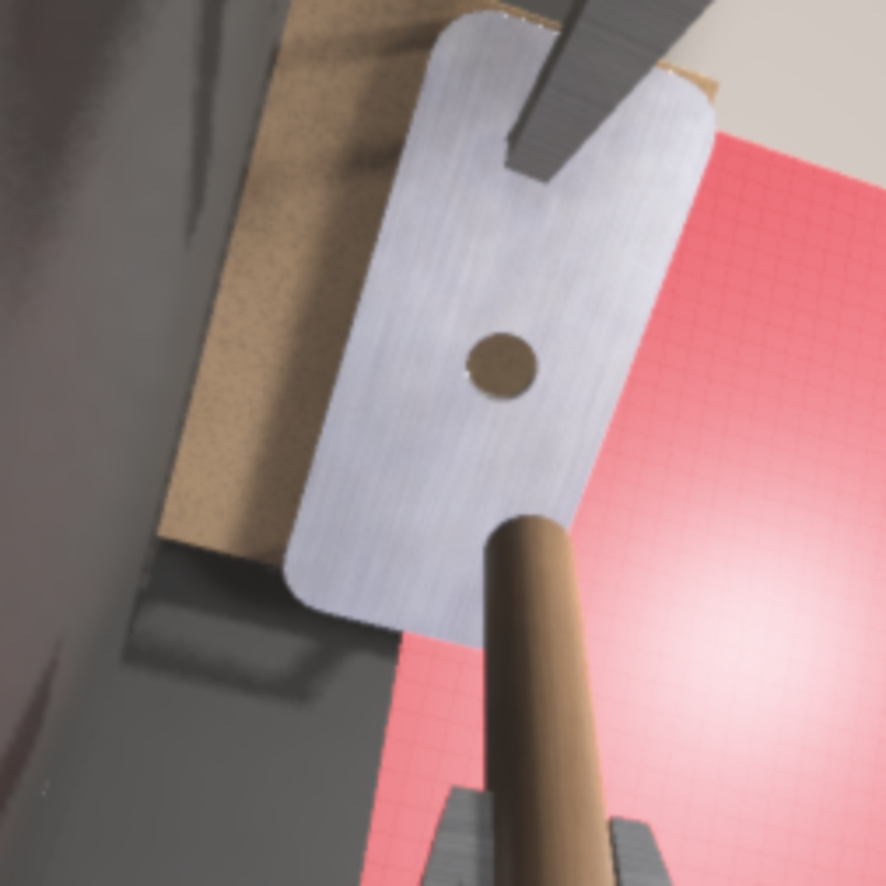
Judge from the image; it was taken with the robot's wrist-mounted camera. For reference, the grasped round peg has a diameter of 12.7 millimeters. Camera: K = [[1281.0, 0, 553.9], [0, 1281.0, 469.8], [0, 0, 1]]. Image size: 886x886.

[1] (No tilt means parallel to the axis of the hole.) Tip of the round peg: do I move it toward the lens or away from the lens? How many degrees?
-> Away from the lens, 5°
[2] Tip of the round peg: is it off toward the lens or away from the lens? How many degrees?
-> Toward the lens, 5°
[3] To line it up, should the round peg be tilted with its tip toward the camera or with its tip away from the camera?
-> Tilt it 5° with its tip away from the camera.
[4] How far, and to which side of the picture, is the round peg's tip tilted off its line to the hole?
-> 3° to the right
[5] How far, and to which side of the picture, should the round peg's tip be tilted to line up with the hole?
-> 3° to the left
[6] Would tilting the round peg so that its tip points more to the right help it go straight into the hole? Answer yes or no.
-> no
